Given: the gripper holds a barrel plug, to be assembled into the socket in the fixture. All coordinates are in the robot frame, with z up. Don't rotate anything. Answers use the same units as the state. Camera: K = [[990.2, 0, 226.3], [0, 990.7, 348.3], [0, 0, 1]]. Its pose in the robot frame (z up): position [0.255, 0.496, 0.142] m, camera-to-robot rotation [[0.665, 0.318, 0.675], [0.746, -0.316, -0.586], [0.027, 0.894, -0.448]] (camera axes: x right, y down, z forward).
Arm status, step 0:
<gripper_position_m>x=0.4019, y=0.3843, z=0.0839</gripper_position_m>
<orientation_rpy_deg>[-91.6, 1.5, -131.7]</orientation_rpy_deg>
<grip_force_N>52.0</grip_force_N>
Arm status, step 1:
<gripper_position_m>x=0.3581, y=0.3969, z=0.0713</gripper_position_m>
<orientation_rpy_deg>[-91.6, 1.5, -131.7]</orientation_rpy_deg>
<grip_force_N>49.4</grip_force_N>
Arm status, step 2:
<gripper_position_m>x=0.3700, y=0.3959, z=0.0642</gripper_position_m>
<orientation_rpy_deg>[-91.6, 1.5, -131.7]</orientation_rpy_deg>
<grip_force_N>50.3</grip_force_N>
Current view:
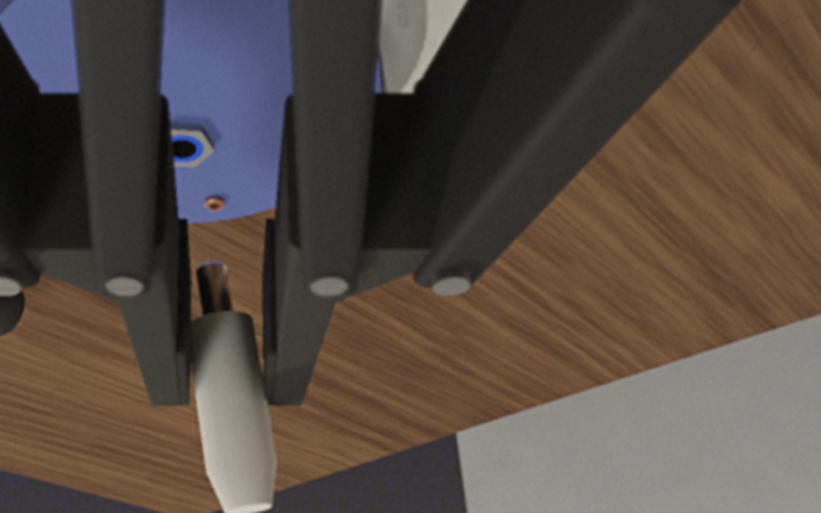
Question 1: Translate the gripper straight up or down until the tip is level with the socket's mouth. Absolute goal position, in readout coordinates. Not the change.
x=0.3700, y=0.3959, z=0.0280
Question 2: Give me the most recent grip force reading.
50.3 N
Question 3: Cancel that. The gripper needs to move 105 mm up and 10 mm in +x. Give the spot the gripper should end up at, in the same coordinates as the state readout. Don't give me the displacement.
x=0.3800, y=0.3959, z=0.1692
